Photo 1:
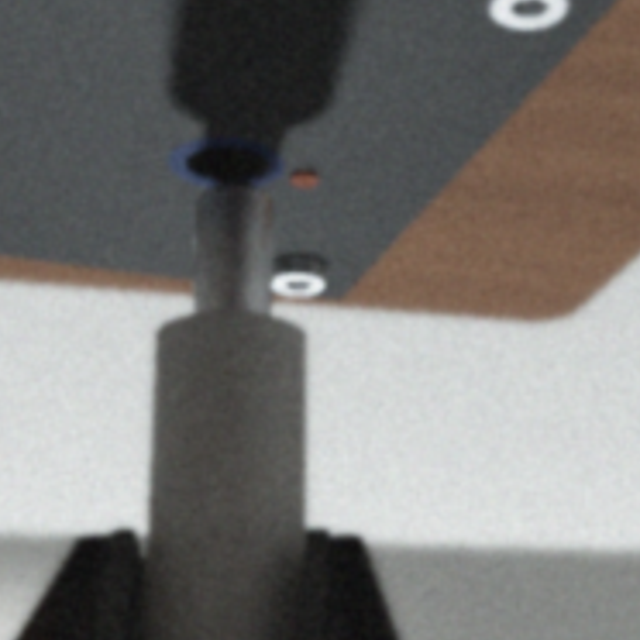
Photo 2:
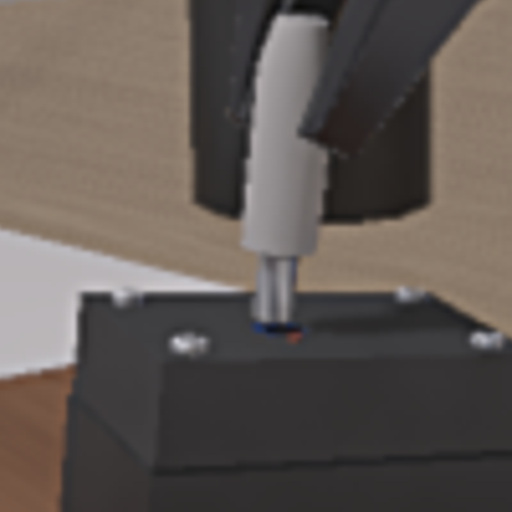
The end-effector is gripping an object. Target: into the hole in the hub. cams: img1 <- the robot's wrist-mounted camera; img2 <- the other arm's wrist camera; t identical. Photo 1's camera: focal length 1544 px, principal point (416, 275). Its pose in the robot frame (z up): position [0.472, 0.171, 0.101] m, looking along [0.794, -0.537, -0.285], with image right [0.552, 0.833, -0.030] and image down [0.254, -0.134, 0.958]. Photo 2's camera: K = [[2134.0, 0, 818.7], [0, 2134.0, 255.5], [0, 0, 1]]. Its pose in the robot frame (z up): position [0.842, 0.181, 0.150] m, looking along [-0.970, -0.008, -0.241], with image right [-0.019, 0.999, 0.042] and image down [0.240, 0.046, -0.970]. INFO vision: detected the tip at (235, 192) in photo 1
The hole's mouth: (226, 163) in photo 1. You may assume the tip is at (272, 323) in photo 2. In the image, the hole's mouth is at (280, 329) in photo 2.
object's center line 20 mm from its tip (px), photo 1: (228, 465)
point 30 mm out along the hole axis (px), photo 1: (209, 591)
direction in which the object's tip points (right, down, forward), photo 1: [-0.02, -0.92, 0.38]
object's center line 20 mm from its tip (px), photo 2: (285, 185)
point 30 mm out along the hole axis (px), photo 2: (299, 123)
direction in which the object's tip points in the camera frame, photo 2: [-0.14, 0.97, 0.18]
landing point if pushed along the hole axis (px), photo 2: (271, 331)
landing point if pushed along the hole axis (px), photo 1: (236, 177)
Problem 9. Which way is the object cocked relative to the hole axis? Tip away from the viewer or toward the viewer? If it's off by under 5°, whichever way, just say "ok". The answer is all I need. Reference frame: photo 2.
ok
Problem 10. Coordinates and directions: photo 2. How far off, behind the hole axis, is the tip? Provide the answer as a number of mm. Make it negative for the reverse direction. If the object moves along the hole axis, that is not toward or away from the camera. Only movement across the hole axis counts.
-1.8
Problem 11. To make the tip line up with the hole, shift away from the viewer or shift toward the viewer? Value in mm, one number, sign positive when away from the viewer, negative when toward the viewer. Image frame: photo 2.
+1.8
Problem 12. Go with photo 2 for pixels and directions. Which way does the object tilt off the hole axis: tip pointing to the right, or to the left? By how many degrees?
0°
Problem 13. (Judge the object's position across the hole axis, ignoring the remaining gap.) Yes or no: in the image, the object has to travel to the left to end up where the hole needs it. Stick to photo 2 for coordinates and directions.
No
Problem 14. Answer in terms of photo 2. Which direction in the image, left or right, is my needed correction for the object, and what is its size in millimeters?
Right, 1.3 mm
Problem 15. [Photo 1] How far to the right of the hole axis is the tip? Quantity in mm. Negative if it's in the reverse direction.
+0.7
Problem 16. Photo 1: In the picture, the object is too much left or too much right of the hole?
Too much right
